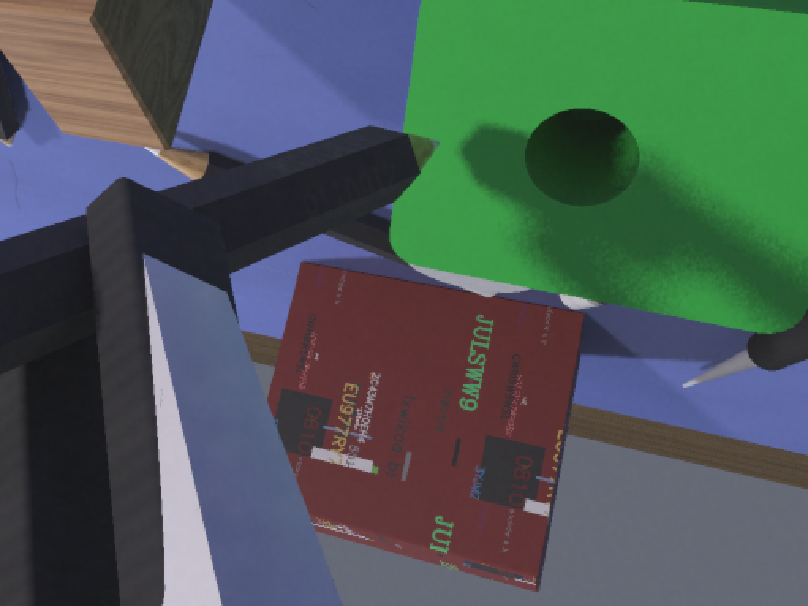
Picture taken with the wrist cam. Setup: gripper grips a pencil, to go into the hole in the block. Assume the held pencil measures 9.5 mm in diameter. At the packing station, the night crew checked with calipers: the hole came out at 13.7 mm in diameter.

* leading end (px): (435, 143)
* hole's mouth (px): (581, 157)
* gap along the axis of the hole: 8 mm
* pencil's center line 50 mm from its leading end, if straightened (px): (357, 335)
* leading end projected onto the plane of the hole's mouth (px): (444, 121)
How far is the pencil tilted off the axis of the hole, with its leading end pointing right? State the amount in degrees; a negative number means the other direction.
16.0
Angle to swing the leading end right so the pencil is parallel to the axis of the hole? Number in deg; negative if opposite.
-16.0
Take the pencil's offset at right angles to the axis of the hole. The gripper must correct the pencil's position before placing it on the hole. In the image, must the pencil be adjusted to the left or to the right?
To the right
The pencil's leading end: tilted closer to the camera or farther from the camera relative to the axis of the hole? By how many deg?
farther, 9.0°
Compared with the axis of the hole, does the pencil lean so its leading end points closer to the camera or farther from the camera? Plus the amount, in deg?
farther, 9.0°
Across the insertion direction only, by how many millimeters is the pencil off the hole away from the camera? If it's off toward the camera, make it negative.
-1 mm
